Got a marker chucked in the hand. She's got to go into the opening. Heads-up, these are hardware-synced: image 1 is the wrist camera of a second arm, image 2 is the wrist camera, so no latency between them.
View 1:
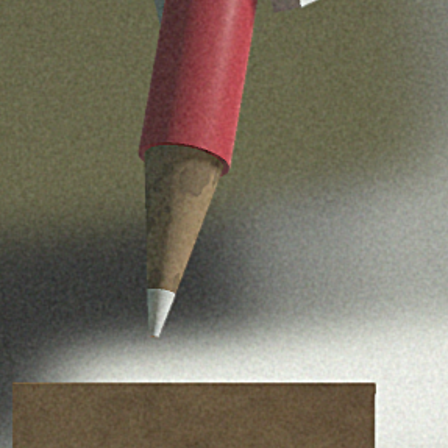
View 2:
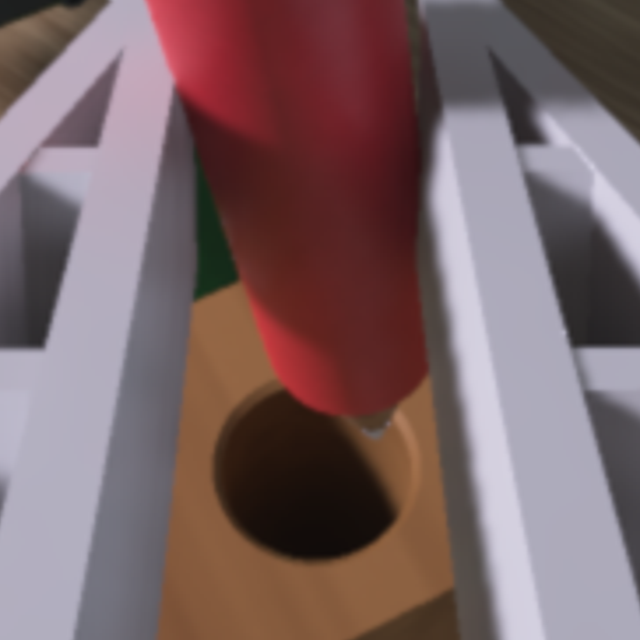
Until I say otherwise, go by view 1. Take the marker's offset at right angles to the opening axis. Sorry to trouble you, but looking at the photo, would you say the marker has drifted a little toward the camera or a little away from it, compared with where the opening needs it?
away

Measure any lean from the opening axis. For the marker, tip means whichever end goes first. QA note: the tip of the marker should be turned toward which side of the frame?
Right

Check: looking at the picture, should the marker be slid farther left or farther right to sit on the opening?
Farther right

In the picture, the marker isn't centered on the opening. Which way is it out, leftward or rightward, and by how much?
Leftward, 4.2 mm

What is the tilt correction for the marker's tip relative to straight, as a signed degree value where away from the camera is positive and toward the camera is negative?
+6°

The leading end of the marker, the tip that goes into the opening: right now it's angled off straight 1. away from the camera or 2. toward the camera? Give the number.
2
